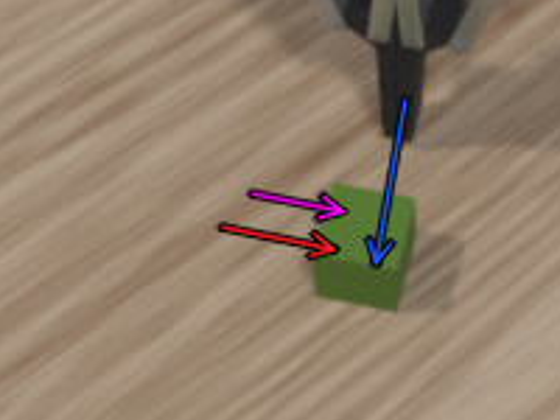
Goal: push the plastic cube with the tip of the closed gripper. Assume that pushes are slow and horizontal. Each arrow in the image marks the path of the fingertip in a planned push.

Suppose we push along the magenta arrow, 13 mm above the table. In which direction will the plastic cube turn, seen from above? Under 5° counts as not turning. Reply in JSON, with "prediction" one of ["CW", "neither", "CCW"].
{"prediction": "CW"}
